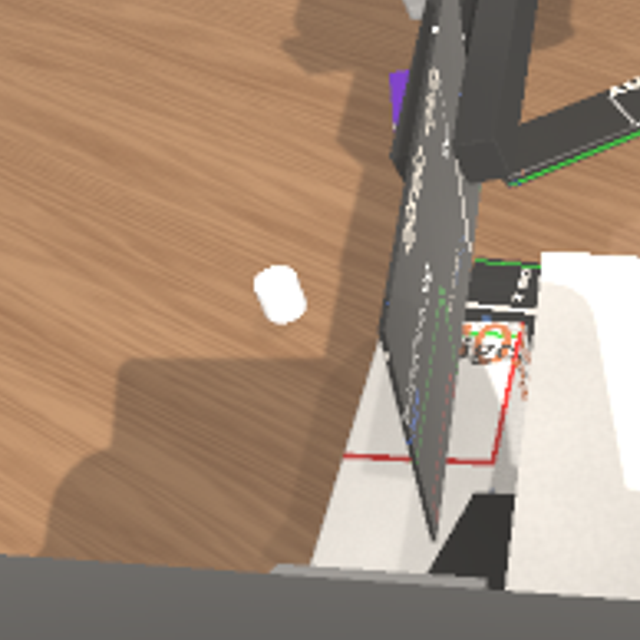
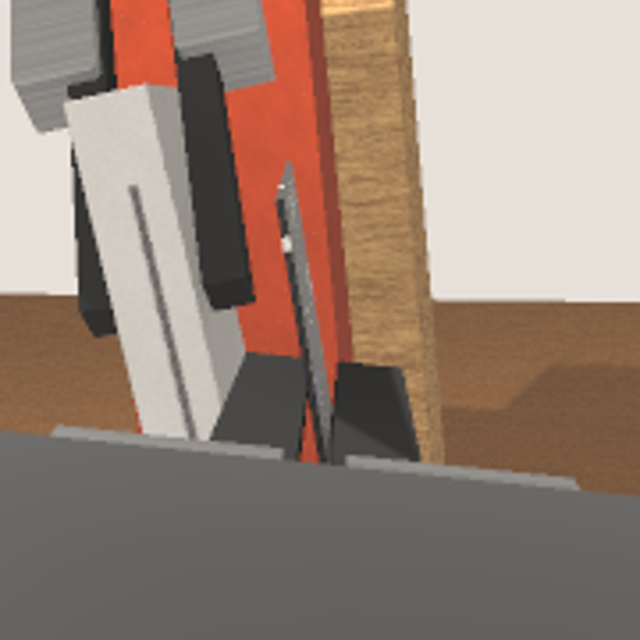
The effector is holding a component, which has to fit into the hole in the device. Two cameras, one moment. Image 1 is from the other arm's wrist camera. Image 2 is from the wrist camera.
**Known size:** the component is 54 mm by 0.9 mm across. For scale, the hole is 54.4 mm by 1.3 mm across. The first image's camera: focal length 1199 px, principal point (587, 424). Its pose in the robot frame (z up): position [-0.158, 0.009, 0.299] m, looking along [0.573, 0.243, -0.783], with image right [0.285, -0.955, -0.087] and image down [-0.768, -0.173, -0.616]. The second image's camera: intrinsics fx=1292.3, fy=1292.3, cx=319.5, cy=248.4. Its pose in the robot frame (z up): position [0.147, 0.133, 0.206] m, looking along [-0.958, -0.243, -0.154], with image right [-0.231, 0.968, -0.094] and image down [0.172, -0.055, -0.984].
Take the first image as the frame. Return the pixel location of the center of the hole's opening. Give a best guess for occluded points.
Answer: (584, 461)
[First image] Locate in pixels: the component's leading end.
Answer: (410, 450)
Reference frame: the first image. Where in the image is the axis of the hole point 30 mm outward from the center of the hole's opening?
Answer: (596, 304)
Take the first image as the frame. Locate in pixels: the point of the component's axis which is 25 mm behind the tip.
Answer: (429, 321)
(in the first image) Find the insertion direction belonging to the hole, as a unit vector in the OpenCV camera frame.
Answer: [-0.06, 0.82, -0.57]
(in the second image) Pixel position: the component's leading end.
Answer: (314, 315)
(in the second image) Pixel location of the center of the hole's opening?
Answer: (169, 339)
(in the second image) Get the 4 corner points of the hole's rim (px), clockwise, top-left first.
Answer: (130, 193), (137, 192), (206, 481), (199, 482)
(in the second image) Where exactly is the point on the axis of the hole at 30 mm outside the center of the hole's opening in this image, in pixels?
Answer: (143, 373)
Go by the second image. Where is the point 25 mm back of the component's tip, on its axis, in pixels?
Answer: (315, 341)
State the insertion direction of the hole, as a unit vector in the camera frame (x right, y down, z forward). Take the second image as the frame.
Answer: [0.01, -0.11, 0.99]
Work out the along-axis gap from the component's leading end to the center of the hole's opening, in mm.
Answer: 0
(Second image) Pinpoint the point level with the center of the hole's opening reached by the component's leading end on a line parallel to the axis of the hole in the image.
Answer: (314, 314)
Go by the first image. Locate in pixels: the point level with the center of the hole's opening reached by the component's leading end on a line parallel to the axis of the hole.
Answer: (410, 453)
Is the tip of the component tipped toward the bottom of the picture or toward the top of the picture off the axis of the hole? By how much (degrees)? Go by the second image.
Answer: 0°
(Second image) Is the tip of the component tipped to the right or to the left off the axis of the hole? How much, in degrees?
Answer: 2° left
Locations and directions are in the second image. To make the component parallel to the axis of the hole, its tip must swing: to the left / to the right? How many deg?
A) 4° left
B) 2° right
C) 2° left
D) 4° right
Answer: B
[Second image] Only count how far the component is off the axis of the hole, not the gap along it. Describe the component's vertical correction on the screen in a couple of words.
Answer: Move it down
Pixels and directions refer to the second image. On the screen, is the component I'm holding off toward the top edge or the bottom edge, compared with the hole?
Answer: top
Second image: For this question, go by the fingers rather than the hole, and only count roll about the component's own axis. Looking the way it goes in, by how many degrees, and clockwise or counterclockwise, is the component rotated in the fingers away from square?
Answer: It's rotated 15° counterclockwise away from square.
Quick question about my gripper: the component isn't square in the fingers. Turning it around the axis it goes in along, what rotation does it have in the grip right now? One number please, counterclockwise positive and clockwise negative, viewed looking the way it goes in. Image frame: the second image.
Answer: 15°
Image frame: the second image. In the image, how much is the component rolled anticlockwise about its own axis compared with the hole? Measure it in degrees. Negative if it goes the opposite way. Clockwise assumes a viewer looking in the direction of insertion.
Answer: -3
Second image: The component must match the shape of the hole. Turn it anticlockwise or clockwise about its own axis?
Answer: anticlockwise
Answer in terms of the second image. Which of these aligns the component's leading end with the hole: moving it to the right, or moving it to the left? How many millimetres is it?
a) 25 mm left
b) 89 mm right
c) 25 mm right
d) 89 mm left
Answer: a
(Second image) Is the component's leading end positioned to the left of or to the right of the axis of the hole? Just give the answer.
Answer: right
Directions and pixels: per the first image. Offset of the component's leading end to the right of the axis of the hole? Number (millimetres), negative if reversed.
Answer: -26
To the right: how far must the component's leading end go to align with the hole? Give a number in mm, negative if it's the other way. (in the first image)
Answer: 26
